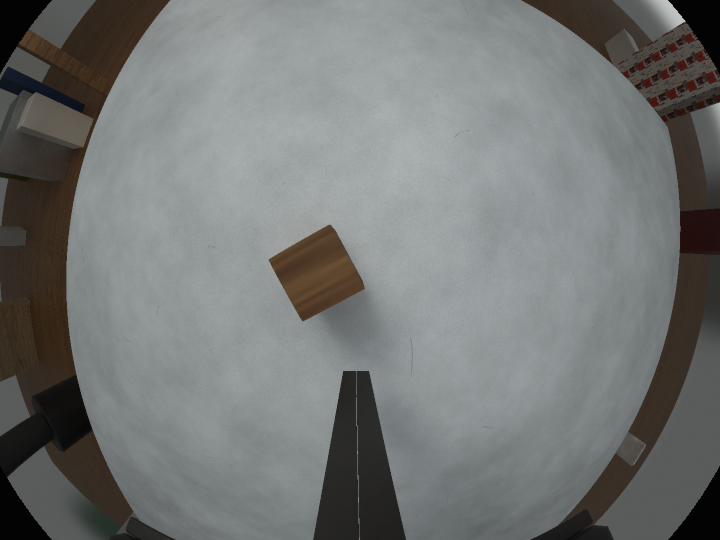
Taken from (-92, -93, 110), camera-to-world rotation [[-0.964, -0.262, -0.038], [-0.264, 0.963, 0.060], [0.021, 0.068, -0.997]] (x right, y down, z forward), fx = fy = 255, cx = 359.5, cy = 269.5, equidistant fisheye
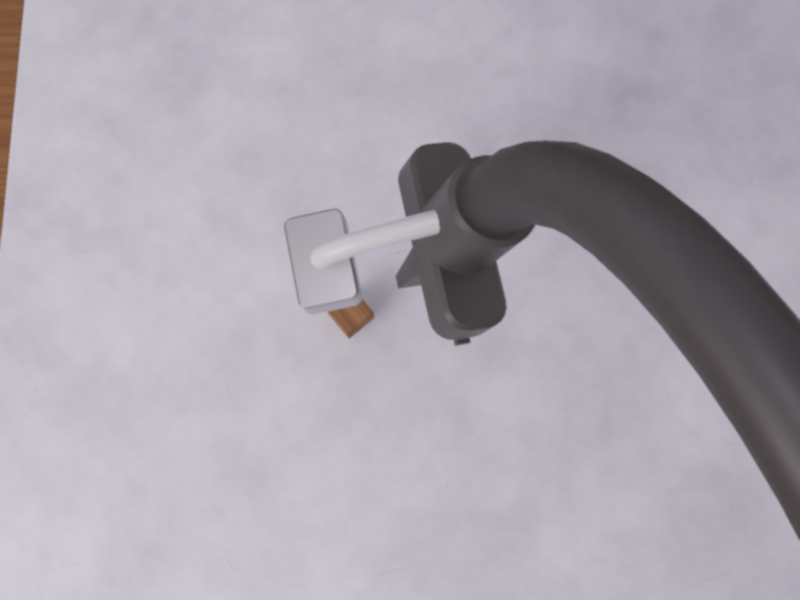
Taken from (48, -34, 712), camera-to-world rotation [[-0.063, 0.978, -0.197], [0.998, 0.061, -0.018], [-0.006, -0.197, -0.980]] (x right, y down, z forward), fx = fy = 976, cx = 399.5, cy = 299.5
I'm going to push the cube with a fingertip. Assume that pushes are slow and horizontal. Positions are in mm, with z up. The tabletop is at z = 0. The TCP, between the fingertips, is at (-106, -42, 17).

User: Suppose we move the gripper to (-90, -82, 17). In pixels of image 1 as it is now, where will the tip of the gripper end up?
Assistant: (343, 279)

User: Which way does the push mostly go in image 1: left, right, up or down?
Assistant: up

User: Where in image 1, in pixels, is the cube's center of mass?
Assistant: (320, 271)

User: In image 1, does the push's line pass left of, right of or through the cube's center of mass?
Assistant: Right of it

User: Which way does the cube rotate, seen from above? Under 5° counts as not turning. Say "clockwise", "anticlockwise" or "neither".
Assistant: anticlockwise
